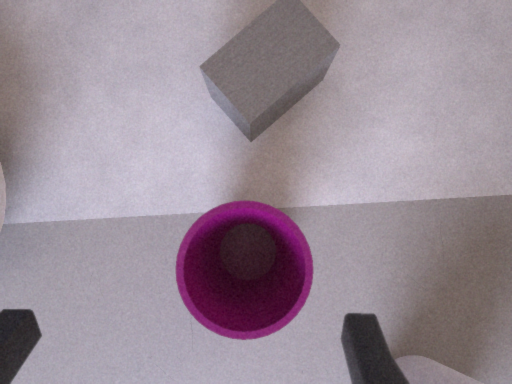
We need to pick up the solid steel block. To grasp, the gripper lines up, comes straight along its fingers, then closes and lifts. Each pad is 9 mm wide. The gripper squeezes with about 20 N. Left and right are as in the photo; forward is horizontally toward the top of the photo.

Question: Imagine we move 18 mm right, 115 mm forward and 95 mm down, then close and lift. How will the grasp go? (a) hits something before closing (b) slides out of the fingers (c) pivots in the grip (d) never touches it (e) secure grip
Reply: c

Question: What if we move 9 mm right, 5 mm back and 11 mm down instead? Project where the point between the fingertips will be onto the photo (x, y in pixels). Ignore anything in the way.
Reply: (223, 330)

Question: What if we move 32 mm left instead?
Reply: (81, 324)
